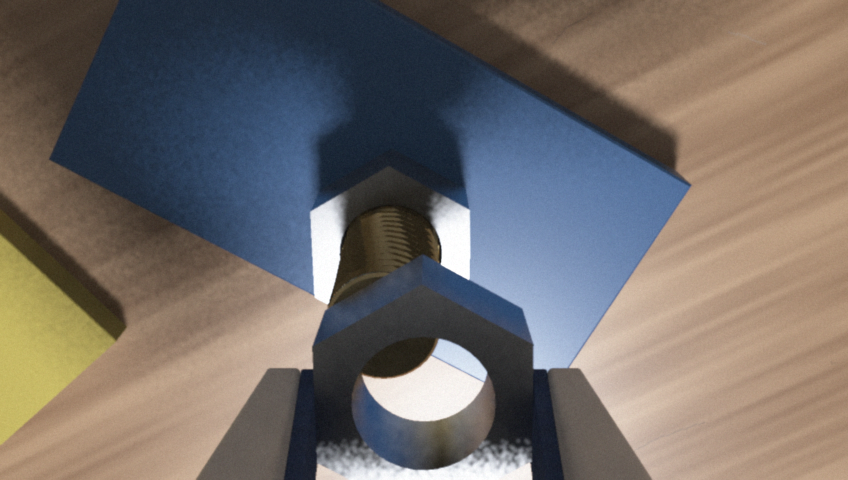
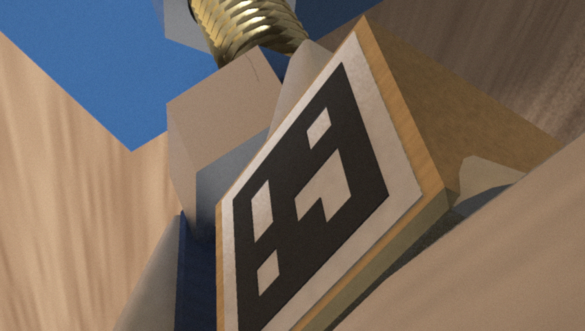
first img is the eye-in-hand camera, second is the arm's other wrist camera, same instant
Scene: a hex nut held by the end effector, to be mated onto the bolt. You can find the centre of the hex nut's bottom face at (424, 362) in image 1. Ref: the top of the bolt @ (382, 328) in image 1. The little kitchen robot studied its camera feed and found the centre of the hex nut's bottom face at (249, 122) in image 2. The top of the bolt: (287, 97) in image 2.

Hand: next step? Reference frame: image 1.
Swing the hex nut's back end 4° further from the camera, pivoting on its leading end. Shift the hex nut 5.7 mm to the left and 3.9 mm nearer to the camera. Then guide it straight on.
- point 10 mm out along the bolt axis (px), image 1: (378, 360)
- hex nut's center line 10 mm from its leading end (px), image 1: (423, 392)
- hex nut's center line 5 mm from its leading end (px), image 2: (261, 145)
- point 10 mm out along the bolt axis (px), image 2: (310, 140)
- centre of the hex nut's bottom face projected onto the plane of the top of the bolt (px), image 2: (246, 116)
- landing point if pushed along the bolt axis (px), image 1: (424, 356)

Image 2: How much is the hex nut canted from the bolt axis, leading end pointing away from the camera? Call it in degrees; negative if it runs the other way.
-3

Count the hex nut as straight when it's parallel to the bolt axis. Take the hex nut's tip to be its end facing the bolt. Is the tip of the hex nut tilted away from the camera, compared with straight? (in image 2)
No

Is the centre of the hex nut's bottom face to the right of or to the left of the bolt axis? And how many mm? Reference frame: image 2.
6.9 mm left
